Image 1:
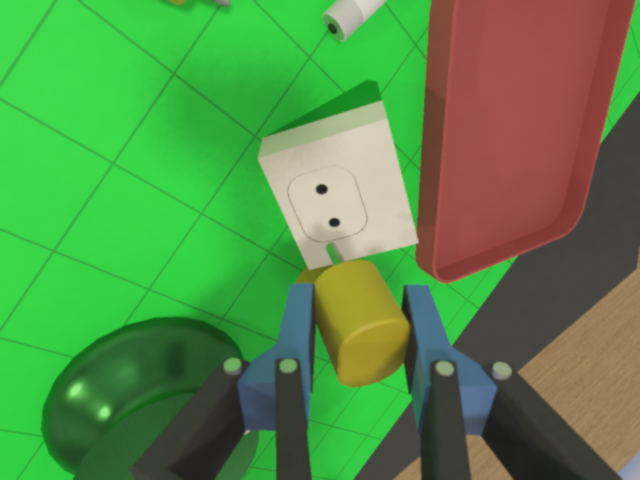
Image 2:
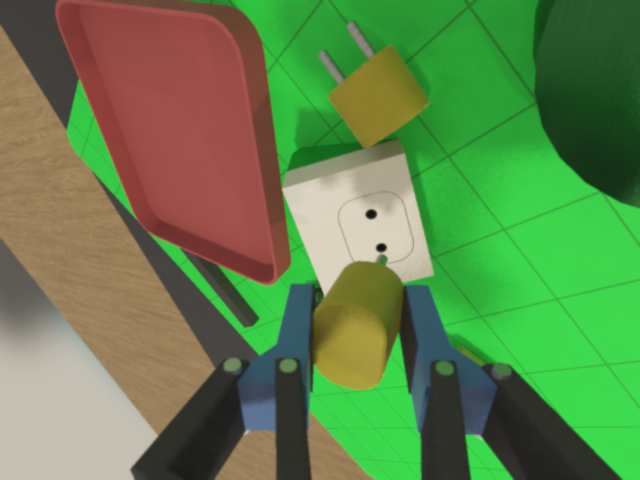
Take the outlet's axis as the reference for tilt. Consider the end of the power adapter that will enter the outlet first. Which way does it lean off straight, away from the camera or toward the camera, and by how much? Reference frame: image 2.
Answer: Away from the camera, 7°
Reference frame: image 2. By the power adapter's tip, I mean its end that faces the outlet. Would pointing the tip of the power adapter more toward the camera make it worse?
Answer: No
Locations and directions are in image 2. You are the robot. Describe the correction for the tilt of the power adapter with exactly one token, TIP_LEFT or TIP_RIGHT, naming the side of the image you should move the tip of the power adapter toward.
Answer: TIP_LEFT
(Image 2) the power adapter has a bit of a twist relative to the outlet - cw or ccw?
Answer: cw
